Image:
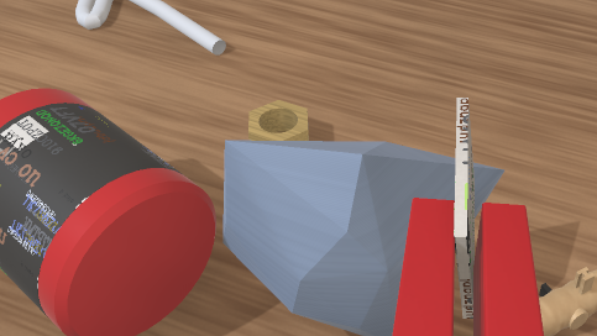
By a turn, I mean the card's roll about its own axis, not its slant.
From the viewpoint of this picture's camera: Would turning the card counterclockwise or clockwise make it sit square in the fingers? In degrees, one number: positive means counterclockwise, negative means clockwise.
-8

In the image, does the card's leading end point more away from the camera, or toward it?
away
